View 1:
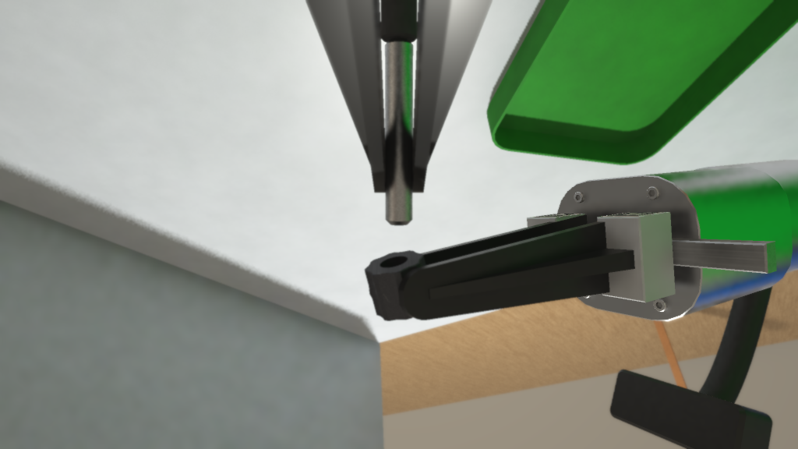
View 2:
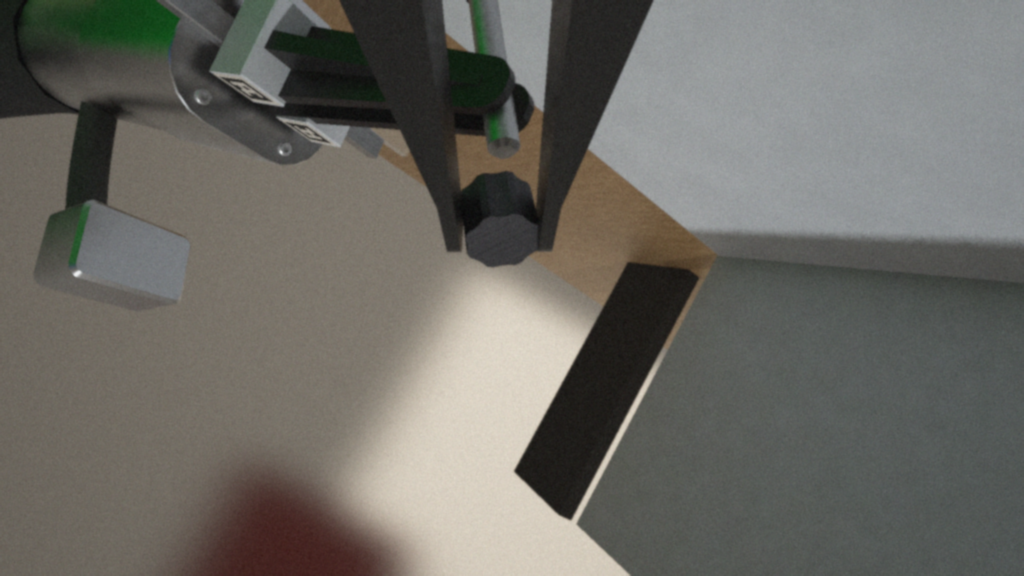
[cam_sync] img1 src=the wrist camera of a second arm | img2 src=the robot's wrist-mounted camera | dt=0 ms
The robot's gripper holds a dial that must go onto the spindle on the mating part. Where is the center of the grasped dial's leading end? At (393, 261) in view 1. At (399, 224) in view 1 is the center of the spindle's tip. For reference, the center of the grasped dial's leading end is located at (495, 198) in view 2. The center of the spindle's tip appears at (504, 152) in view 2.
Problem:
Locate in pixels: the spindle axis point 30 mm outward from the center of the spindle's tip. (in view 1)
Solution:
(399, 317)

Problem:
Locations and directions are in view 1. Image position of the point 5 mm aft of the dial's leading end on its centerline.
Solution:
(397, 276)

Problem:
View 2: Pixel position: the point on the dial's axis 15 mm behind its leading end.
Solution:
(503, 241)

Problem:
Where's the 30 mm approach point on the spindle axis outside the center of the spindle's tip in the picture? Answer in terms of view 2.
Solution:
(519, 259)

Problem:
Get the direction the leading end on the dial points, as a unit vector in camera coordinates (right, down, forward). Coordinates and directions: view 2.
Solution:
[-0.14, -0.78, 0.61]

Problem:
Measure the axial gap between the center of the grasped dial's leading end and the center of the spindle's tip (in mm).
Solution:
10.8 mm

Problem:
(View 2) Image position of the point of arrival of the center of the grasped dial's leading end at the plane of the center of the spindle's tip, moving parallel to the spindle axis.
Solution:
(490, 162)

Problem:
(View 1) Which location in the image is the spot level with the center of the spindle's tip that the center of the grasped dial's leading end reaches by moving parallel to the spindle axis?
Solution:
(393, 226)

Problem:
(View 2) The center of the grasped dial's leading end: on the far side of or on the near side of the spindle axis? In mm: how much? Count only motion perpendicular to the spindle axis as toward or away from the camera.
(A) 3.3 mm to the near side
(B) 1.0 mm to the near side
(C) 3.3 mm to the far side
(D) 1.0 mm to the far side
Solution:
C

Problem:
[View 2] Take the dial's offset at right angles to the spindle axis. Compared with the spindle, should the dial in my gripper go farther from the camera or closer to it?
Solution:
It should go closer to the camera.

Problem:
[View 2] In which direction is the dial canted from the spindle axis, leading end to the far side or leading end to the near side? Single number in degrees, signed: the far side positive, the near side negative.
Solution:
+15

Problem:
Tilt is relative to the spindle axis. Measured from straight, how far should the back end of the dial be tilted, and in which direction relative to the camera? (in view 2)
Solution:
15°, away from the camera

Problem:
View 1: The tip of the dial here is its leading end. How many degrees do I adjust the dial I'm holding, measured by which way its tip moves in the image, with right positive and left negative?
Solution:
13°
